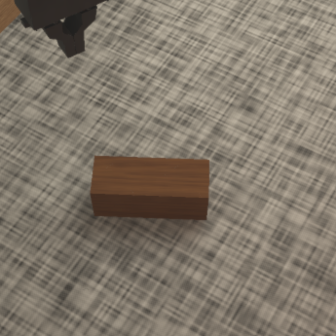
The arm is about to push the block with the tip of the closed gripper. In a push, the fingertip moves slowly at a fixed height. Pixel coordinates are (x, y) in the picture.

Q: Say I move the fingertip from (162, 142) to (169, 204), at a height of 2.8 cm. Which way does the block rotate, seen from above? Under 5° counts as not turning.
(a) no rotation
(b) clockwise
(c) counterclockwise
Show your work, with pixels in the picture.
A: In the picture, it goes mostly down.
The center of mass is at (151, 188).
The push's line passes right of the center of mass.
Pushing down, right of the center of mass, turns it clockwise.
Answer: b
